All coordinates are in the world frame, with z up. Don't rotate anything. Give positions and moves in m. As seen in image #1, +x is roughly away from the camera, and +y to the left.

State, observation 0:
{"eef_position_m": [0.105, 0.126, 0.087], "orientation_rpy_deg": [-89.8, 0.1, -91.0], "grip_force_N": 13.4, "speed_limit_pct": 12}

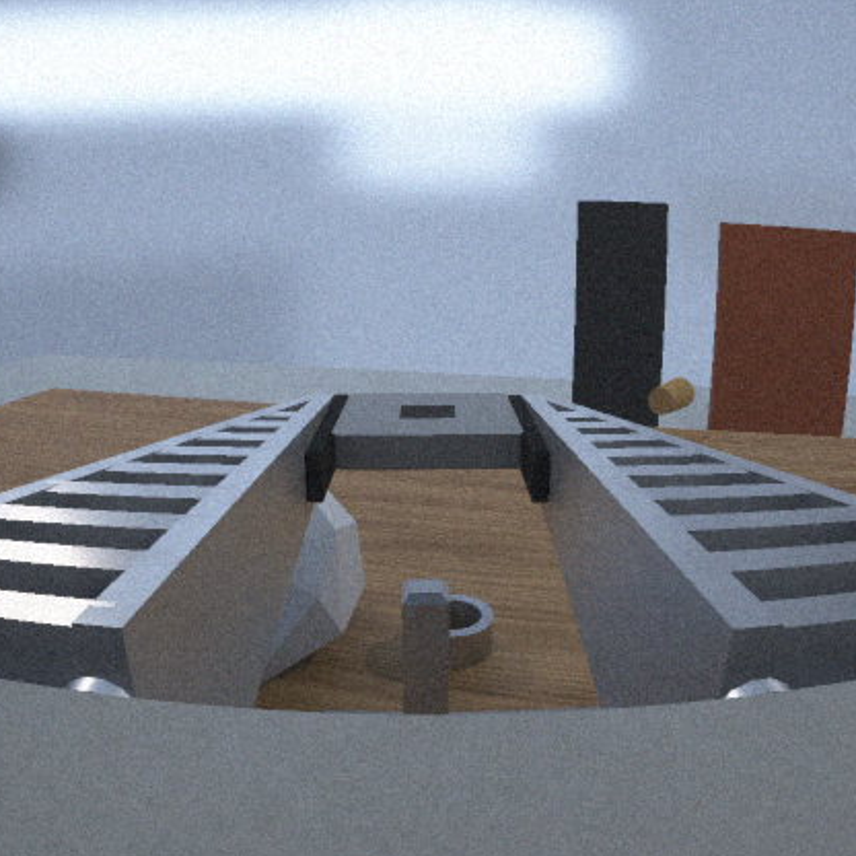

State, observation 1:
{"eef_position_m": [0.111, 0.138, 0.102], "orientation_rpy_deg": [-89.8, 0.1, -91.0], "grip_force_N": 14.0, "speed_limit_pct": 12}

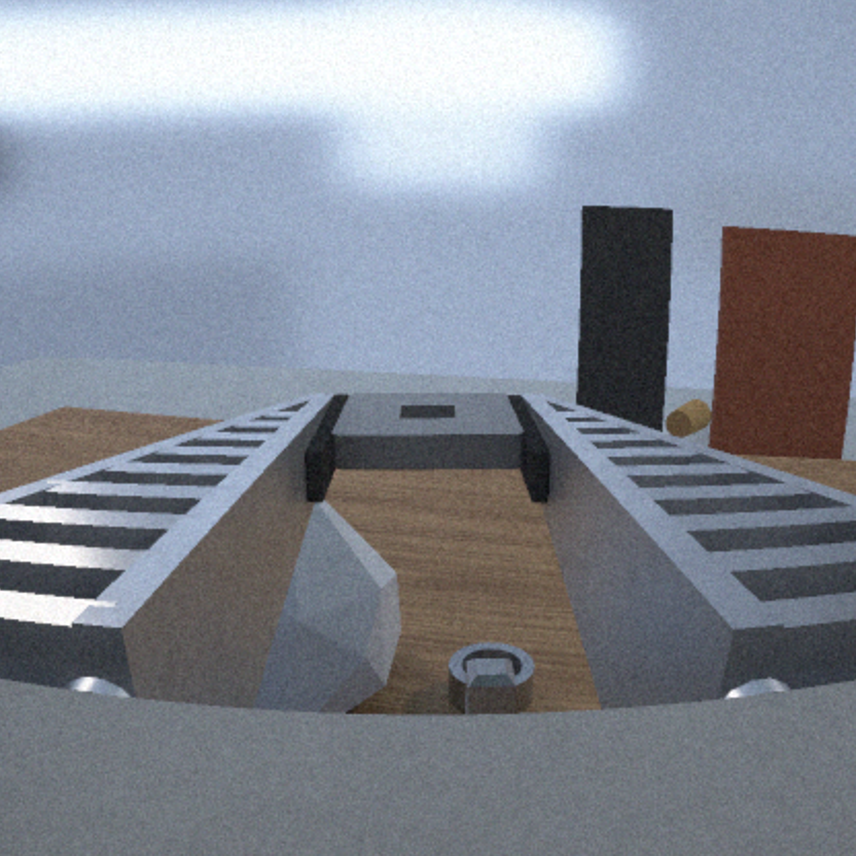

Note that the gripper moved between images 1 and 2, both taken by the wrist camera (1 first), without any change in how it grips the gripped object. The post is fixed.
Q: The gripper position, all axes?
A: [0.111, 0.138, 0.102]

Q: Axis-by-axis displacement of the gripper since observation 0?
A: [0.006, 0.012, 0.015]
